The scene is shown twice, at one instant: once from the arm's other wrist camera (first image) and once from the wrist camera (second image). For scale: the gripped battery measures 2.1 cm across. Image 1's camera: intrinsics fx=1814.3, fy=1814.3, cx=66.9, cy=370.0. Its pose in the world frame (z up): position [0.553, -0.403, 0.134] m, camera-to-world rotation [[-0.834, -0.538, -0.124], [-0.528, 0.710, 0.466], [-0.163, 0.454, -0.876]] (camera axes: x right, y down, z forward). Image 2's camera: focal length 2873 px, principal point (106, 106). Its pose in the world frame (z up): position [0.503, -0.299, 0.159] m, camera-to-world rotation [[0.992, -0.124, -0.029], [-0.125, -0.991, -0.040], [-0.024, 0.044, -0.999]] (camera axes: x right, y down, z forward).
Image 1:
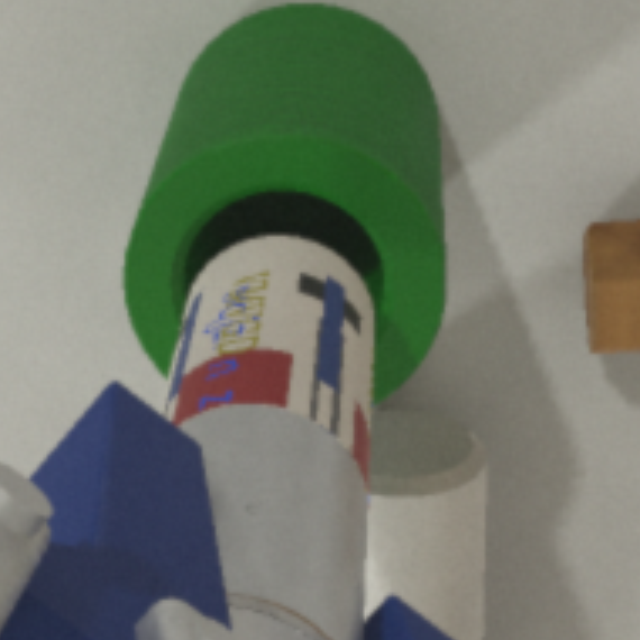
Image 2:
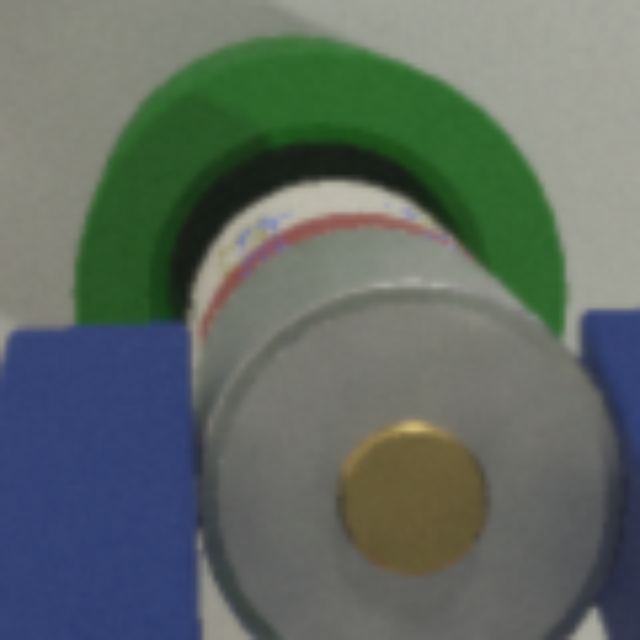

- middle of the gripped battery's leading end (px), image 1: (279, 321)
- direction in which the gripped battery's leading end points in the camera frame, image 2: [0.02, -0.04, 1.00]
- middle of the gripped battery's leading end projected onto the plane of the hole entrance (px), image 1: (285, 281)
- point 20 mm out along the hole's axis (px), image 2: (334, 326)
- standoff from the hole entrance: 10.9 mm
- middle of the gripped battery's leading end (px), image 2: (333, 324)
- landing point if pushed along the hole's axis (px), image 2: (325, 307)
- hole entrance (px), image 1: (282, 288)
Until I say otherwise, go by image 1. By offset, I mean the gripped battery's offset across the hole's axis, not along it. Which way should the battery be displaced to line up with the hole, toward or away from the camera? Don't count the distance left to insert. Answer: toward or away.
away
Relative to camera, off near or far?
Near
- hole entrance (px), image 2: (320, 295)
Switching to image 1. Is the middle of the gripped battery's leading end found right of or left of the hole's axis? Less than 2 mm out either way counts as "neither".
neither
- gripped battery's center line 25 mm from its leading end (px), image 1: (264, 428)
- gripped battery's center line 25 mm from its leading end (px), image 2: (354, 371)
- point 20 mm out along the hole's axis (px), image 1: (271, 365)
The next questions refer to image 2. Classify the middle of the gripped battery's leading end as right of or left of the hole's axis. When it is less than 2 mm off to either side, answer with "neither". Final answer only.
neither
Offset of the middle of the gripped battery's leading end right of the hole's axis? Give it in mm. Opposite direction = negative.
0.4
